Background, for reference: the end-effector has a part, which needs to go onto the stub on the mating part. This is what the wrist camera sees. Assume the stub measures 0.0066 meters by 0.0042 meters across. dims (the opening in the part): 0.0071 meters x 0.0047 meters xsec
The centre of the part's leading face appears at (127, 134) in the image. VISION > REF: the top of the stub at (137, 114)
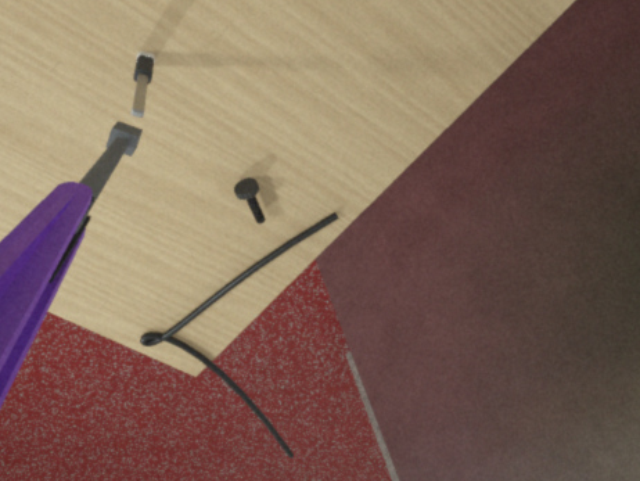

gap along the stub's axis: 22.8 mm
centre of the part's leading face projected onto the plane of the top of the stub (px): (130, 113)
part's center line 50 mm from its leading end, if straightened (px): (116, 198)
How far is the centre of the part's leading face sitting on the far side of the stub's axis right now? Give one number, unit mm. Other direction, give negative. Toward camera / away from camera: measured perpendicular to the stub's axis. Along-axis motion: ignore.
-0.1
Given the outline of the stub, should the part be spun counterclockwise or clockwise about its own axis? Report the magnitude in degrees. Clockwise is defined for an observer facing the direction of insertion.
counterclockwise, 2 degrees
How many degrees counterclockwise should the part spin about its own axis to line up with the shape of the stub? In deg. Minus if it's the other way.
+2
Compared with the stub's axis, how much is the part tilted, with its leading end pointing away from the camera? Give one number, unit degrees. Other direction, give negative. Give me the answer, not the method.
+8
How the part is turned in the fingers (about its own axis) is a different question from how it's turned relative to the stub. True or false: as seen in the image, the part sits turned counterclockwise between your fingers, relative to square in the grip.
False
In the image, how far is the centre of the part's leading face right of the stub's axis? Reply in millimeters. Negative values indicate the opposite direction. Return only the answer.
-3.4
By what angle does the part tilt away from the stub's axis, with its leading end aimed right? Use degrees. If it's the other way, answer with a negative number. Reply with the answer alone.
+10
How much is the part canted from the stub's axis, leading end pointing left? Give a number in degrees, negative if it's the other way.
-10
